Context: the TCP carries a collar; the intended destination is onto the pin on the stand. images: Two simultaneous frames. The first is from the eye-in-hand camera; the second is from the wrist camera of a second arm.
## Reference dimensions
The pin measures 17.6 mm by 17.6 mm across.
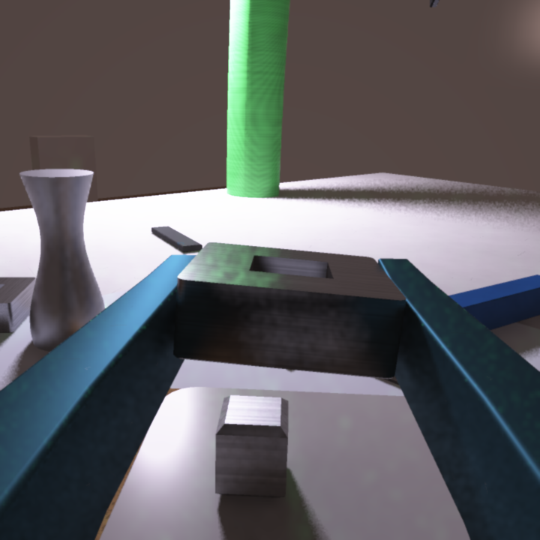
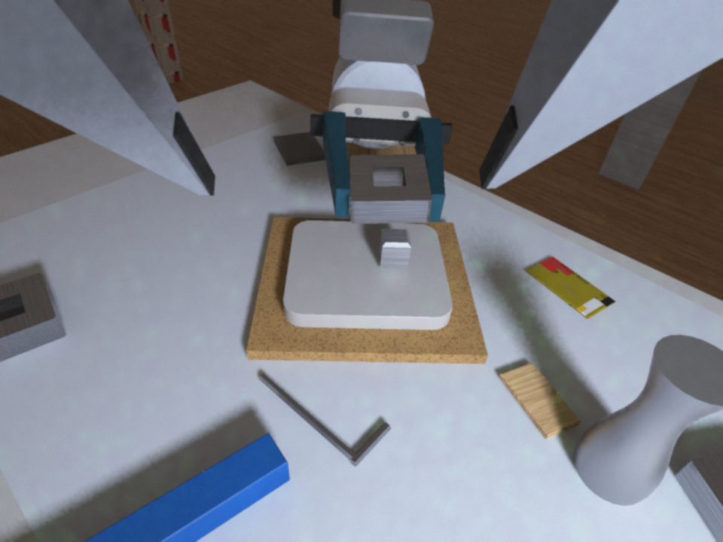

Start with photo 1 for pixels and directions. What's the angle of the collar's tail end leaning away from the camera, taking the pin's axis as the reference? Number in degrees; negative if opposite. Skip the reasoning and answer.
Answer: 4
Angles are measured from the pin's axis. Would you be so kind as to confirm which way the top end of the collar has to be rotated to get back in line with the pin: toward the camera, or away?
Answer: Toward
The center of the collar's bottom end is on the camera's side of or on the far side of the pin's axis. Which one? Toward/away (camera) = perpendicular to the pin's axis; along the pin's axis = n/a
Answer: Camera's side
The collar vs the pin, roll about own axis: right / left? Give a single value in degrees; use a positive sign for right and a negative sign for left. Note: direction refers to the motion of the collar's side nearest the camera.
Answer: 0
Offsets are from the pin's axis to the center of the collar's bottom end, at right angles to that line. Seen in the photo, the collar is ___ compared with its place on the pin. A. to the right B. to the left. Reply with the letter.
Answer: A
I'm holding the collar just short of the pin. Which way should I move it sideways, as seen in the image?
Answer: Left.
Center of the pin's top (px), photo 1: [254, 409]
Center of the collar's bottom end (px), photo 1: [284, 333]
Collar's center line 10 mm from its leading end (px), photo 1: [288, 292]
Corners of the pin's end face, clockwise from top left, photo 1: [230, 395], [281, 397], [280, 425], [224, 423]
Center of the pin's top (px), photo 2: [396, 235]
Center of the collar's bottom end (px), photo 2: [388, 198]
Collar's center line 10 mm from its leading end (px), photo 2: [388, 185]
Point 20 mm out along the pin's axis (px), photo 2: [399, 209]
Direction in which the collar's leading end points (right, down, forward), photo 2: [0.00, 0.68, 0.73]
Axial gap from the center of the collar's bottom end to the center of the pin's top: 23.7 mm
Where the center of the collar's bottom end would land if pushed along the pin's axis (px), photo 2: [384, 230]
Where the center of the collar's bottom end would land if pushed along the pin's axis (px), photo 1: [280, 421]
